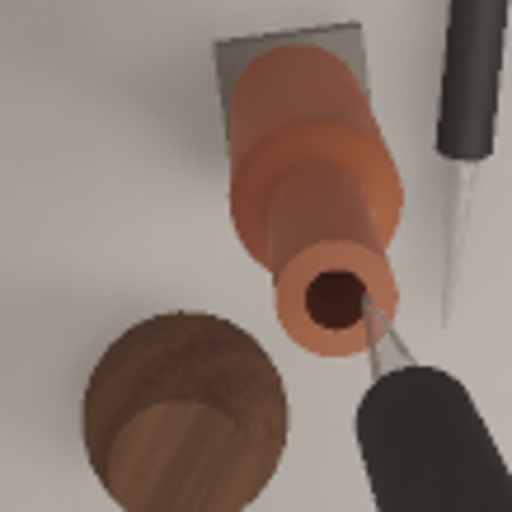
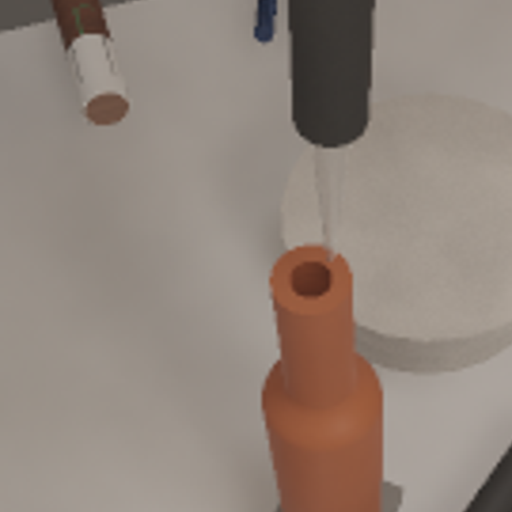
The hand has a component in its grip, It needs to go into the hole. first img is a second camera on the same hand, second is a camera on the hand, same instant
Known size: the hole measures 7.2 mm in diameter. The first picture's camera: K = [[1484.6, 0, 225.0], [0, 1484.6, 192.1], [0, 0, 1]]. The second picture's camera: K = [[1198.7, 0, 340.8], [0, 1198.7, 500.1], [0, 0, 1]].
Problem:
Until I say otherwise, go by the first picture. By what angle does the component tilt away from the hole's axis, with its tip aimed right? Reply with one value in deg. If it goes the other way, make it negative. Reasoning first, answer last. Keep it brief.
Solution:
Tip at (366, 299)
30 mm back along its center line: (408, 404)
If it were straight, that would be at (396, 409)
The difference has a component of 12.8 px right
At about 11.37 px/mm, that's 12.8 / 11.37 = 1.1 mm
Its tail end leans asin(1.1 / 30) = 2° that way, so its tip points left
So: -2
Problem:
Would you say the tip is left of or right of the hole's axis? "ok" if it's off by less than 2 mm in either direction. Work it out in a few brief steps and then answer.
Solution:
Tip at (366, 299), hole at (336, 299)
Gap along the axis ≈ 5.6 mm
Pushed straight in, it lands at (362, 283)
Its miss has a component of 28.8 px right
Scale that way ≈ 8.97 px/mm
Offset = 28.8 / 8.97 = 3.2 mm
So: right
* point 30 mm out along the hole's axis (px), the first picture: (358, 404)
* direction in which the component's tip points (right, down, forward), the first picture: [-0.03, -0.24, 0.97]
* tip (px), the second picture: (330, 259)
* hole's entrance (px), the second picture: (311, 279)
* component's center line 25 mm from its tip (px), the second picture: (330, 160)
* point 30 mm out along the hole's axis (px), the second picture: (300, 164)
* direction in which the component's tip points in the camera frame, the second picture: [-0.01, 0.38, 0.93]
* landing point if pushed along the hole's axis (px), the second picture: (331, 278)
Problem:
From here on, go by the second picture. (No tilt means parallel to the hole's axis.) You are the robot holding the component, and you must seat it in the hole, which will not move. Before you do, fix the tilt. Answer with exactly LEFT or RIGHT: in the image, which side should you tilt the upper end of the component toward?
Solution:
LEFT
